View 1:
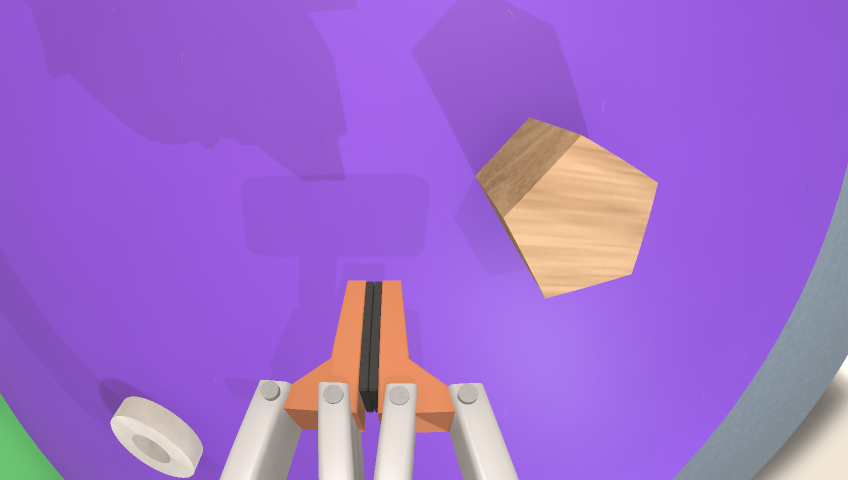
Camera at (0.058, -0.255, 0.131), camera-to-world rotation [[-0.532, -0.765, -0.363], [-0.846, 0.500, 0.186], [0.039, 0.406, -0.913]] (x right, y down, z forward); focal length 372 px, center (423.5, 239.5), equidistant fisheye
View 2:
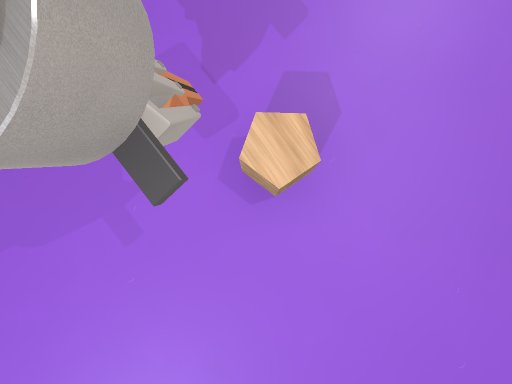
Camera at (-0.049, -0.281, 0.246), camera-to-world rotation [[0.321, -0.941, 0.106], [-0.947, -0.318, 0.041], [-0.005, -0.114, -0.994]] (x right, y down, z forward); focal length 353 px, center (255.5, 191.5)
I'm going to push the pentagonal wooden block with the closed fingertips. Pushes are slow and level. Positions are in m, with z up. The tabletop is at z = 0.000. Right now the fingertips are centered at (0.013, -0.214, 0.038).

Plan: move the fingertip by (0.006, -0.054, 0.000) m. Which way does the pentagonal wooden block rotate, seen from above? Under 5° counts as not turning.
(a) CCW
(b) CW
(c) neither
b

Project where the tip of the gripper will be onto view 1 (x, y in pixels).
(530, 186)

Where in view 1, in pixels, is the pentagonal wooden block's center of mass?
(560, 200)

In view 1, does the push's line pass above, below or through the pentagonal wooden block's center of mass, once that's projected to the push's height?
Above it
